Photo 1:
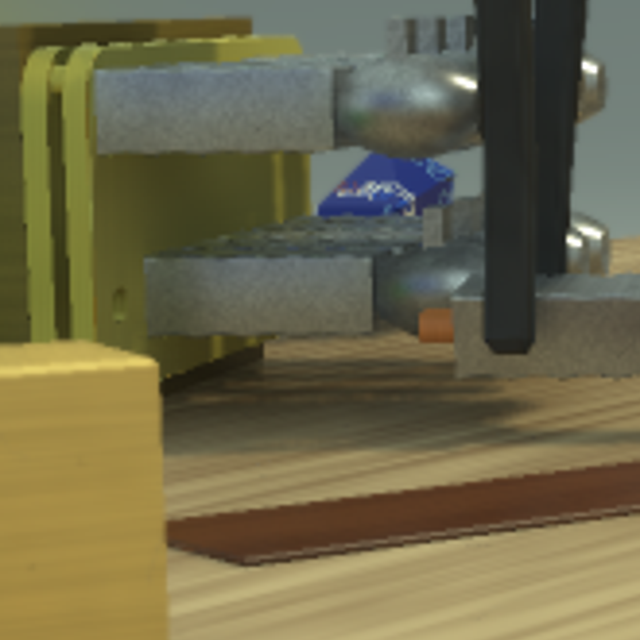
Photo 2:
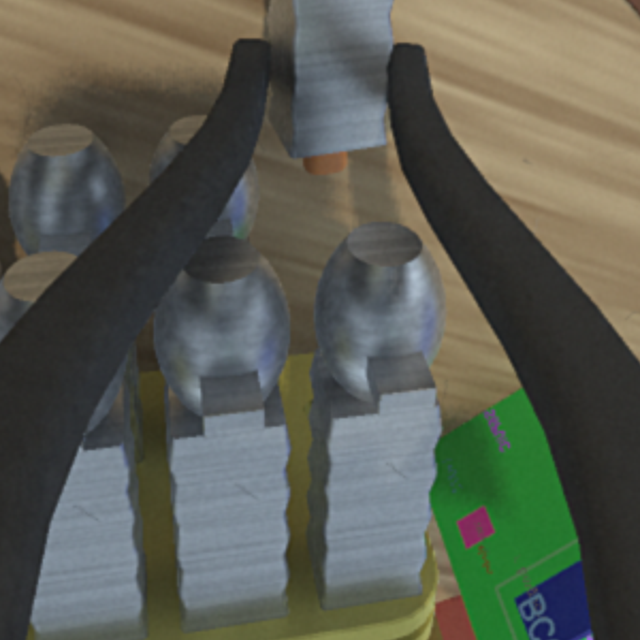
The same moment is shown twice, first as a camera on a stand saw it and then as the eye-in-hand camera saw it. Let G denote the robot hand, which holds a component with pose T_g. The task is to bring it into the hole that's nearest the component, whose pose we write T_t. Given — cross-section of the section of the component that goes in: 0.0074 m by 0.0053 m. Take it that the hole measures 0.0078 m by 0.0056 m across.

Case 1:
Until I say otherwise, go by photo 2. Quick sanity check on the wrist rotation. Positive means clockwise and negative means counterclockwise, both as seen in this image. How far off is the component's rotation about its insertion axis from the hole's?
-8°
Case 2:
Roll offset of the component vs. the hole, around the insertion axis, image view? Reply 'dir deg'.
ccw 8
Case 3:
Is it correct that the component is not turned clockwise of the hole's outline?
Yes
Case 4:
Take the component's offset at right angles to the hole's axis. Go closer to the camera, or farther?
Closer.
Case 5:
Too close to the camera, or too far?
Too far.
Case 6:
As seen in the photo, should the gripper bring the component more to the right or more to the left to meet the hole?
It should bring it more to the right.
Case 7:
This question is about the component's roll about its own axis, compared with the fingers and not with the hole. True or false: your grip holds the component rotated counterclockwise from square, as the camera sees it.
True
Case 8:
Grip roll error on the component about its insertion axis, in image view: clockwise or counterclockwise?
counterclockwise
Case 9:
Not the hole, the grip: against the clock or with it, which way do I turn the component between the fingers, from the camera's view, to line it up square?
with
